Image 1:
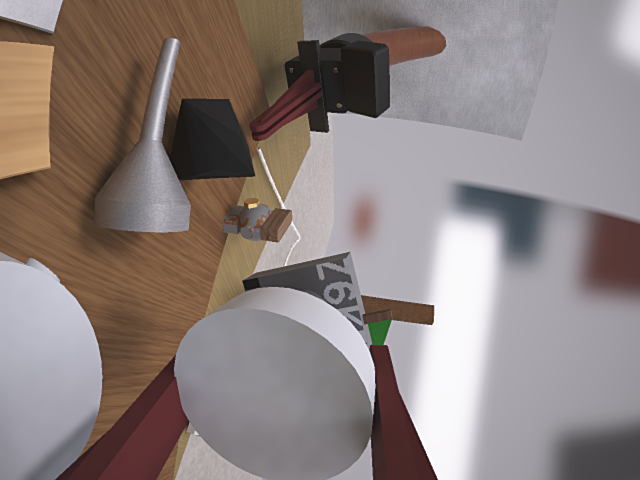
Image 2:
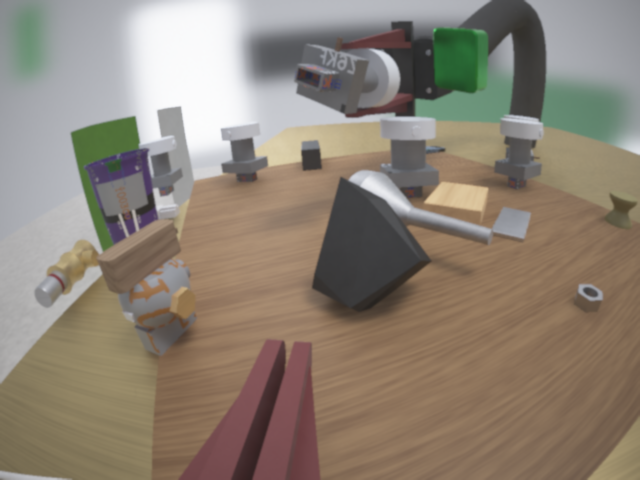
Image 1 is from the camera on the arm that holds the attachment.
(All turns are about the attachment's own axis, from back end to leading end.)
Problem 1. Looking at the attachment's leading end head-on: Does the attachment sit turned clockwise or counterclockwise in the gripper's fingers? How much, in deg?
16.1° clockwise
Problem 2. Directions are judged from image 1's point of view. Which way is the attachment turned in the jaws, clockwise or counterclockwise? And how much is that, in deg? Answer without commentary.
16.1° counterclockwise
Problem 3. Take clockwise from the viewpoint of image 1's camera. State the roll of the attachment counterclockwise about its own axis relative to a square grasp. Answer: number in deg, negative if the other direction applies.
16.1
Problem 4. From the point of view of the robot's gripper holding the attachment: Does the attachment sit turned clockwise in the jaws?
No
